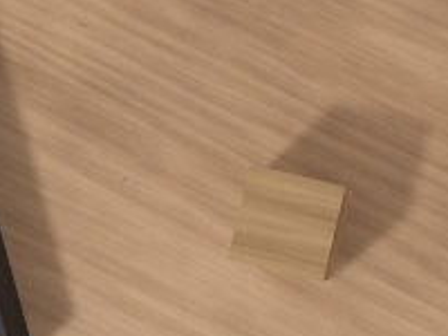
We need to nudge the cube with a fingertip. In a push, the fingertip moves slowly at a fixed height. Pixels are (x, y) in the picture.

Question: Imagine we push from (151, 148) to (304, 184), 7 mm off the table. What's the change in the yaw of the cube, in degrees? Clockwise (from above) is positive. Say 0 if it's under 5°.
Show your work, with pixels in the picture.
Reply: In the picture, it goes mostly right.
The center of mass is at (291, 223). Projected to the push's height, it's at (295, 224).
The push's line passes above the center of mass.
Pushing right, above the center of mass, turns it clockwise.
Answer: 64
